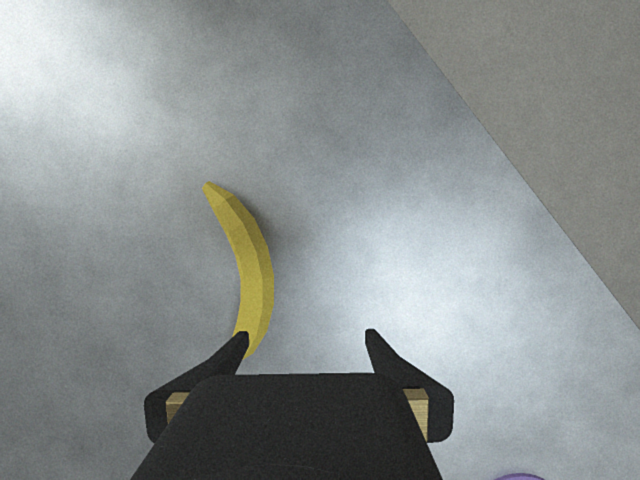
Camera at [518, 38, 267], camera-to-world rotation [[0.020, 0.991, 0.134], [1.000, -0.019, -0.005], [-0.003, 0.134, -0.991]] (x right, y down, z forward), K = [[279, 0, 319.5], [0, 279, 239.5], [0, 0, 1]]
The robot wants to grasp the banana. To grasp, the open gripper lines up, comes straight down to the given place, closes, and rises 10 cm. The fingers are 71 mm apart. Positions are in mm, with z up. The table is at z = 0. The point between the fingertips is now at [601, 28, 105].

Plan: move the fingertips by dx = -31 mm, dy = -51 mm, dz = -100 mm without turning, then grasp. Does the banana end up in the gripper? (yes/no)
yes

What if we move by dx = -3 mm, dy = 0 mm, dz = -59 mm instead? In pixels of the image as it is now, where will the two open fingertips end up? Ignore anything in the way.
[267, 300] and [353, 299]

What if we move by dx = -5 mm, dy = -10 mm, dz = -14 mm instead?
[238, 321] and [345, 319]

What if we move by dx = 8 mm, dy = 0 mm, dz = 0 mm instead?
[249, 351] and [364, 349]

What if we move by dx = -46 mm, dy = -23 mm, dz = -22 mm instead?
[219, 259] and [326, 257]

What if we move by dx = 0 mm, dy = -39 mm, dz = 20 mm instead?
[168, 357] and [298, 355]

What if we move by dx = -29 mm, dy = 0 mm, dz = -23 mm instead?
[255, 281] and [359, 280]

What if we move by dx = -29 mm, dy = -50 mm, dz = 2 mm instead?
[162, 295] and [281, 293]

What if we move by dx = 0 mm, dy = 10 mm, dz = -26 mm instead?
[272, 320] and [373, 318]
